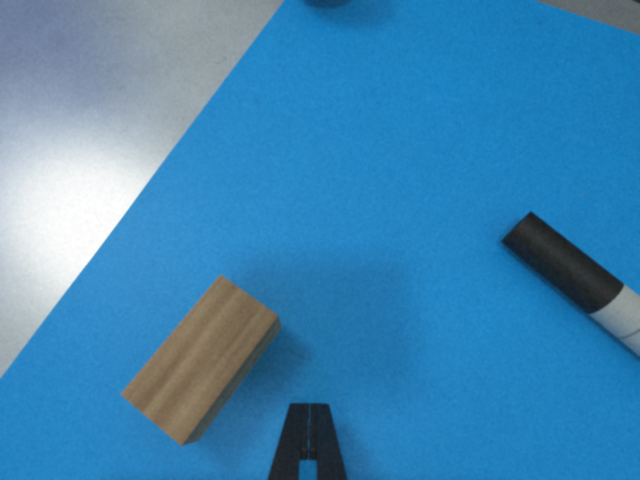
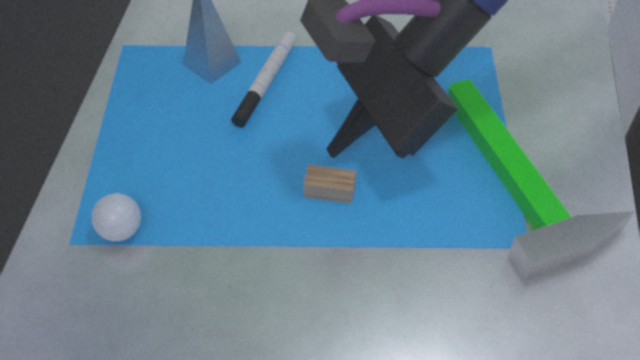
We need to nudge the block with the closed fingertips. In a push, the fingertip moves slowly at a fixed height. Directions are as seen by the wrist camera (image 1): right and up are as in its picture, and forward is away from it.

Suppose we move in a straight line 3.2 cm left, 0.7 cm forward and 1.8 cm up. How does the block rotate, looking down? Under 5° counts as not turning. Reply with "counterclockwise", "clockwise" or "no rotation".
counterclockwise
